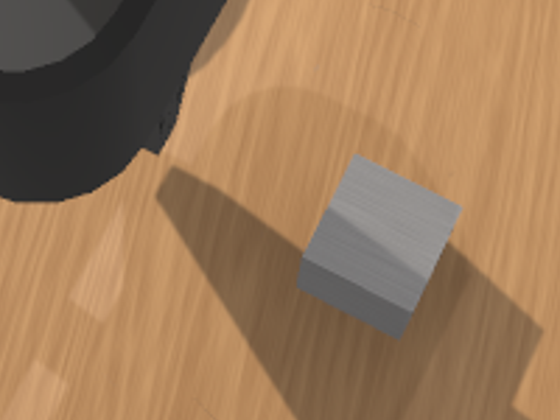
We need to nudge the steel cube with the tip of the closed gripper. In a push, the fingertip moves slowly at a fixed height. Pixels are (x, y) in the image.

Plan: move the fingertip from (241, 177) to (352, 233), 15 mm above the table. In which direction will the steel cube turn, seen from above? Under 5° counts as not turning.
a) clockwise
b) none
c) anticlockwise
b
